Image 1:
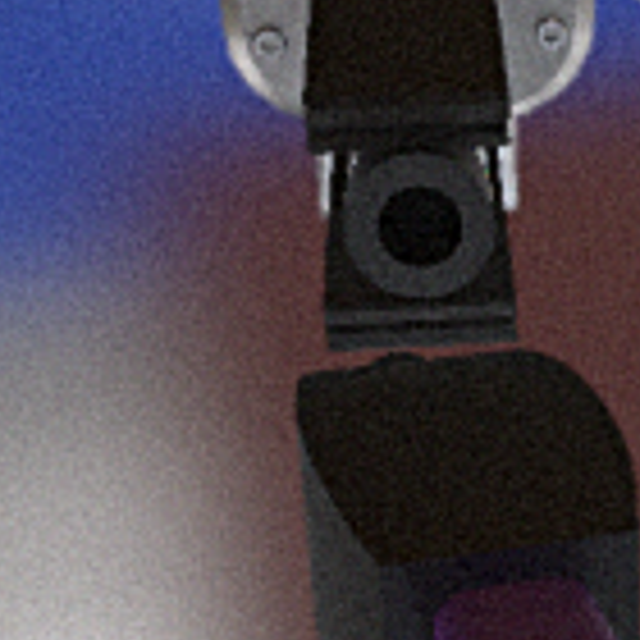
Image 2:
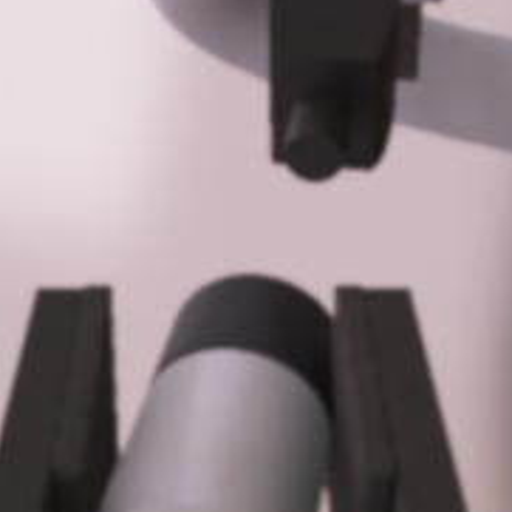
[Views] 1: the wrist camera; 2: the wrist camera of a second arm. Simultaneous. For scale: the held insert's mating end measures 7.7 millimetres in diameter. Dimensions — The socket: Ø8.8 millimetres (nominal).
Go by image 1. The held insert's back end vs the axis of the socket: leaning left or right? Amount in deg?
Right, 10°

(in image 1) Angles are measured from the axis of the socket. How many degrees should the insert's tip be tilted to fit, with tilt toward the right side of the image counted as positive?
10°

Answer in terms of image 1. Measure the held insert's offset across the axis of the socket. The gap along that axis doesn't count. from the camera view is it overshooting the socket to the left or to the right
to the left

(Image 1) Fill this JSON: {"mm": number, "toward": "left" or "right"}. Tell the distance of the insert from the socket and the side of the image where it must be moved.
{"mm": 2.2, "toward": "right"}

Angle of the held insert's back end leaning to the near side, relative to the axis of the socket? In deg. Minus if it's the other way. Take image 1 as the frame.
1

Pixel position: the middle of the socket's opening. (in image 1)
[420, 226]

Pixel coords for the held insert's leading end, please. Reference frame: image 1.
[398, 393]

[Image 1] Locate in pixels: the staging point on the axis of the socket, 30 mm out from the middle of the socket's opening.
[422, 328]

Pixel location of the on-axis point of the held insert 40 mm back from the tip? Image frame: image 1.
[501, 611]

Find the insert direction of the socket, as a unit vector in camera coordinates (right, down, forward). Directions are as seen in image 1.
[-0.13, -0.41, 0.90]

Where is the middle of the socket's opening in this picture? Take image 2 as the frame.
[256, 349]

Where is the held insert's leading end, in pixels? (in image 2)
[313, 158]

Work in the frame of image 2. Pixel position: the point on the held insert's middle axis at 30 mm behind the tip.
[338, 37]

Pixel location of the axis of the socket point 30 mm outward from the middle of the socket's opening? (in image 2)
[297, 198]

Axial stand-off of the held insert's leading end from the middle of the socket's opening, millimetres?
45.1 mm

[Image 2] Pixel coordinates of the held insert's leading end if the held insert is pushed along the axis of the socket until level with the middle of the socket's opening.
[257, 370]

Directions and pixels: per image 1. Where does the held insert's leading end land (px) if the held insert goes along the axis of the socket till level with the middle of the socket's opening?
[398, 227]
